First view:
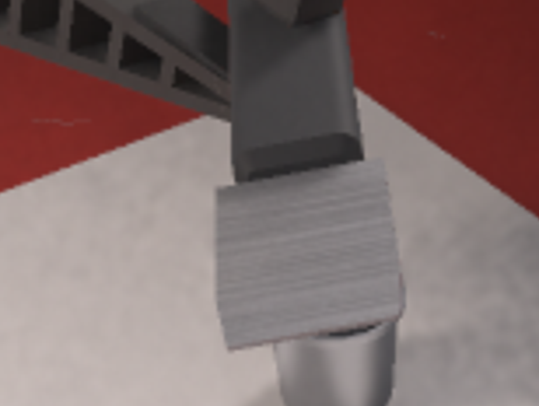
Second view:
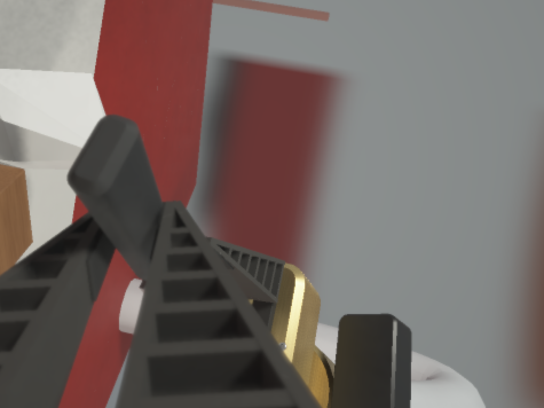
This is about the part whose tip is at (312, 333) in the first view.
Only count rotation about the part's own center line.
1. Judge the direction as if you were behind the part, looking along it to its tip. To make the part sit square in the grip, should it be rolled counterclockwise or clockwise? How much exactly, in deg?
counterclockwise, 24°
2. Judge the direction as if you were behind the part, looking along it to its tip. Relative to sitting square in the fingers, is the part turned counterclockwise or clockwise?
clockwise
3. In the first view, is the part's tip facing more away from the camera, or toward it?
toward
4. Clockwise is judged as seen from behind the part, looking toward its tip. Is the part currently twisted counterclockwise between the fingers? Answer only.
no
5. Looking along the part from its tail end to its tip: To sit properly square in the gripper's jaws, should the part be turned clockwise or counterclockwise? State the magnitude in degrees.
counterclockwise, 24°
